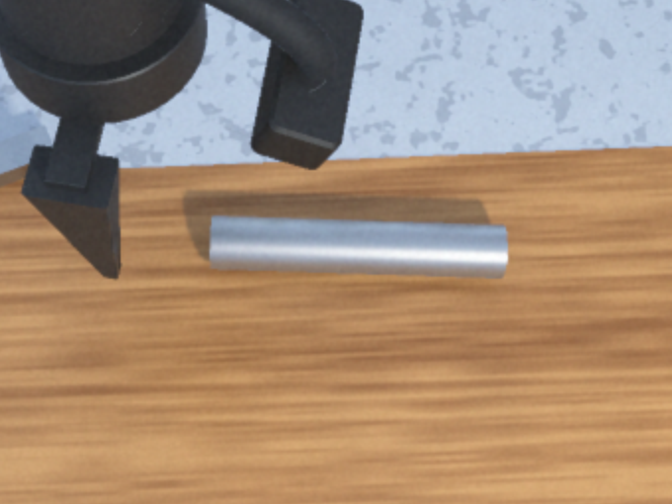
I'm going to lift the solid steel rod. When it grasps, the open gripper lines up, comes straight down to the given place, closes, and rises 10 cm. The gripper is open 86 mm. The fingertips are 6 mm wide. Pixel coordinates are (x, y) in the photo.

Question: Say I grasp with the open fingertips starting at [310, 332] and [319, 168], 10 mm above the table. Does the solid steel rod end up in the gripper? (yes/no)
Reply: yes
